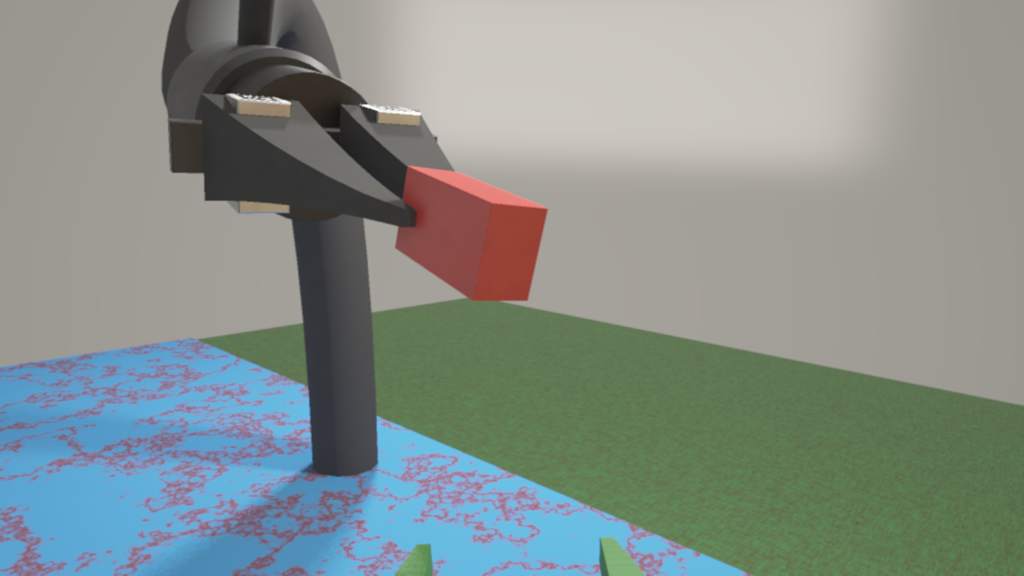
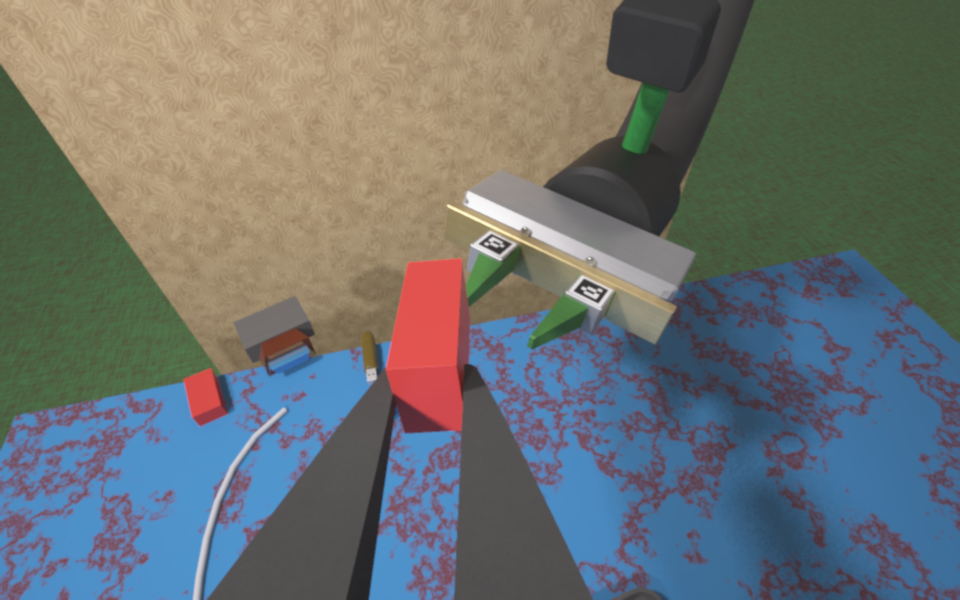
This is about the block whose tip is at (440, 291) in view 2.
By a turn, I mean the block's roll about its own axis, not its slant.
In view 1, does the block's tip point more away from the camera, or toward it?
Toward
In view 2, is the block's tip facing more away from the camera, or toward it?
Away
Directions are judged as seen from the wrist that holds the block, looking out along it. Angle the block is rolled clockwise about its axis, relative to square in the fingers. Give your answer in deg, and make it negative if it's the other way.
-5
